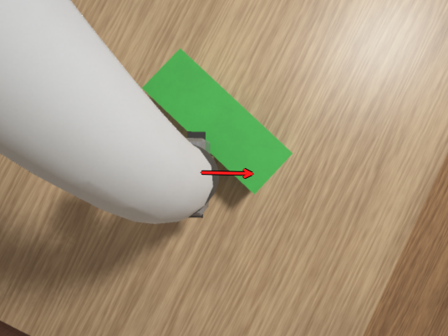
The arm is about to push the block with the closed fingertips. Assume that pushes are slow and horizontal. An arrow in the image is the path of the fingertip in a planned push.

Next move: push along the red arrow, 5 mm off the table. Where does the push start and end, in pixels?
From (202, 172) to (251, 173)

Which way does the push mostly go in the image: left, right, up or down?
right

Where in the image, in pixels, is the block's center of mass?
(218, 123)

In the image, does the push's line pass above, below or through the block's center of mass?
Below it

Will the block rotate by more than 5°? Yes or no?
Yes
